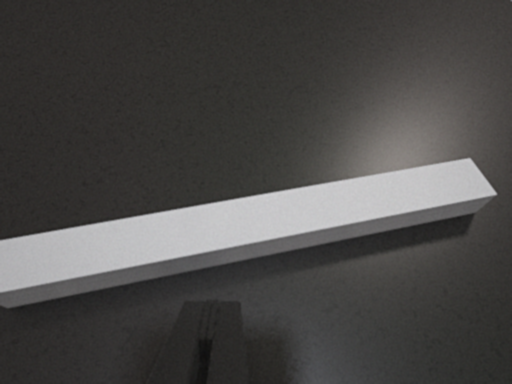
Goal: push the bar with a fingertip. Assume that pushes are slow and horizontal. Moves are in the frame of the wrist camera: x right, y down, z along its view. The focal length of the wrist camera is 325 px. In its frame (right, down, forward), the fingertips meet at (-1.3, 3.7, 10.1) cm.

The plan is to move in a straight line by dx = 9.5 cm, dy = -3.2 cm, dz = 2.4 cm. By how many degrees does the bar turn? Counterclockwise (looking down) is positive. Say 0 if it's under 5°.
0

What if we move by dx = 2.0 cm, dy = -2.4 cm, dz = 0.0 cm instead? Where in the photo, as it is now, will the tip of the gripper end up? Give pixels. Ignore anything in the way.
(277, 234)

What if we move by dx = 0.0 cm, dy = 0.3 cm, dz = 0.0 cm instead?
(212, 320)

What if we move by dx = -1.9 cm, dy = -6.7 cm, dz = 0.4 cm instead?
(154, 98)

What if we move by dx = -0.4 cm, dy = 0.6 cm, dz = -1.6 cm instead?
(187, 359)
